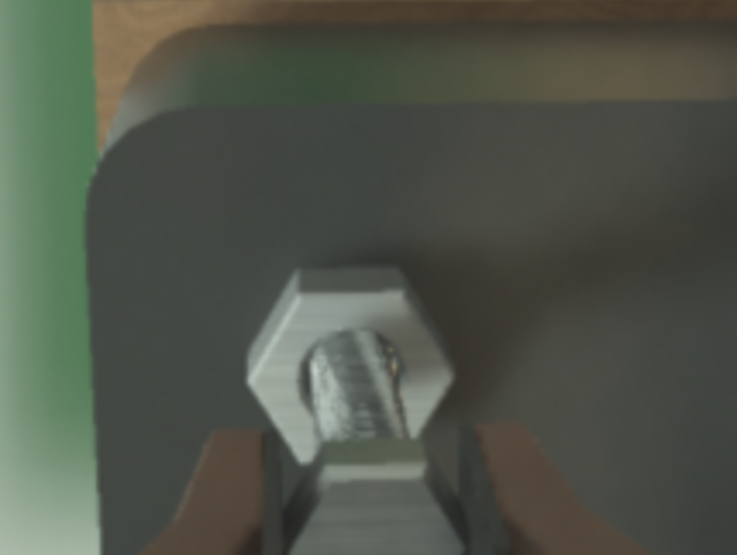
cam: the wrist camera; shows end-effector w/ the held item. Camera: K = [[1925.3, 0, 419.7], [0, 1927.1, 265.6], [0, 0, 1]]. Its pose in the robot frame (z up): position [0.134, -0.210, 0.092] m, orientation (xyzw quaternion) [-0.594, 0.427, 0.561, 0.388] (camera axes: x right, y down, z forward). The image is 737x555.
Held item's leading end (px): (352, 365)
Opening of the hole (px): (352, 380)
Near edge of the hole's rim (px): (347, 335)
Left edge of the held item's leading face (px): (311, 370)
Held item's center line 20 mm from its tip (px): (361, 433)
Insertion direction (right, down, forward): [-0.07, -0.29, 0.96]
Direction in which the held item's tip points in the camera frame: [-0.07, -0.24, 0.97]
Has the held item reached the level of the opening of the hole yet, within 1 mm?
Yes
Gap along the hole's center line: 0.3 mm
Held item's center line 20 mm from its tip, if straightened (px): (361, 444)
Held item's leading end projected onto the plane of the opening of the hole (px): (352, 364)
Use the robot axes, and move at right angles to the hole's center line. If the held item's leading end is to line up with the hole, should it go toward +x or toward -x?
-x
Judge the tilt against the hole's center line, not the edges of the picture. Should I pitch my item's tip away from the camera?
No.
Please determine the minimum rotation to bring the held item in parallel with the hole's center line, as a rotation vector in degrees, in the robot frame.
[0, 0, -3]
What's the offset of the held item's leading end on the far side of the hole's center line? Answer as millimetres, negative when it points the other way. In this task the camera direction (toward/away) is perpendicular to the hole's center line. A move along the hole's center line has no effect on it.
-1.6
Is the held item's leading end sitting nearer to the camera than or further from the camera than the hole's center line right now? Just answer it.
Nearer
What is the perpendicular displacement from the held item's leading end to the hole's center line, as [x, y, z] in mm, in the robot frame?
[-1.6, -0.1, 0.0]
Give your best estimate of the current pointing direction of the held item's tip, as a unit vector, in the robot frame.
[-0.10, 0.99, 0.00]
